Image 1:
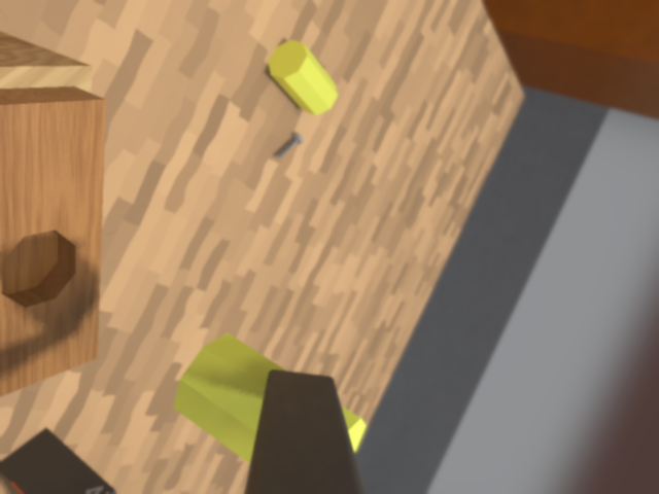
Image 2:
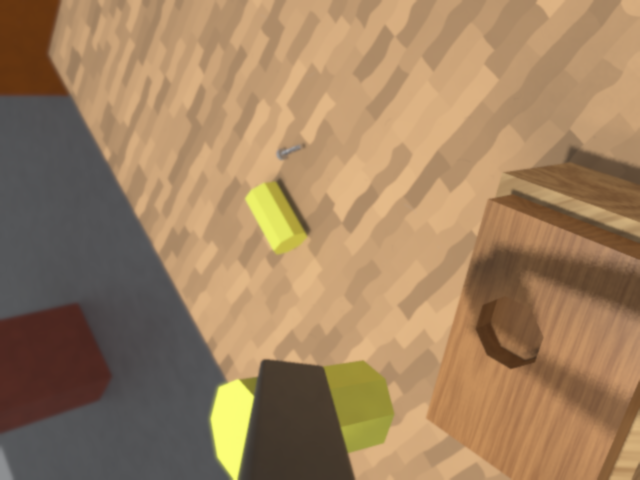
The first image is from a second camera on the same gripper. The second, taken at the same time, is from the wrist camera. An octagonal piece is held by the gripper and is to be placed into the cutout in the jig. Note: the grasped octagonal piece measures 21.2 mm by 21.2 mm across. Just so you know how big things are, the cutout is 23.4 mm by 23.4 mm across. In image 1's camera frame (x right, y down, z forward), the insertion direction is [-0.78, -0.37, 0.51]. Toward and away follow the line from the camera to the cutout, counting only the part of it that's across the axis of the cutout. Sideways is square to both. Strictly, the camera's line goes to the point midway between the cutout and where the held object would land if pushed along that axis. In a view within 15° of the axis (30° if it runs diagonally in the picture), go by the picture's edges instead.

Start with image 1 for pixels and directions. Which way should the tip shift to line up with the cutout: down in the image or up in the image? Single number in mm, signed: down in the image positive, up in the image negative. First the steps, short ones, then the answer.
Tip at x=207, y=374, cutout at x=40, y=268
Gap along the axis ≈ 71.1 mm
Pushed straight in, it lands at x=44, y=263
Its miss has a component of 7.0 px up in the image
Scale that way ≈ 3.5 px/mm
Offset = 7.0 / 3.5 = 2.0 mm
Answer: 2.0
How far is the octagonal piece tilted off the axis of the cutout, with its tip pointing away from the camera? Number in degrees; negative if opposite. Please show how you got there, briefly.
Tip at x=207, y=374
10 mm back along its center line: x=238, y=396
If it were straight, that would be at x=236, y=394
The difference has a component of 3.8 px away from the camera
At about 2.2 px/mm, that's 3.8 / 2.2 = 1.7 mm
Its rear end leans asin(1.7 / 10) = 10° that way, so its tip points toward the camera
Answer: -10
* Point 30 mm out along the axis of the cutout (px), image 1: x=100, y=310
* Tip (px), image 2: x=362, y=403
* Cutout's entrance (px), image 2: x=508, y=332
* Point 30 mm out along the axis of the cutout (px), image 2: x=457, y=357
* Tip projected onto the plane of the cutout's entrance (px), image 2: x=503, y=335
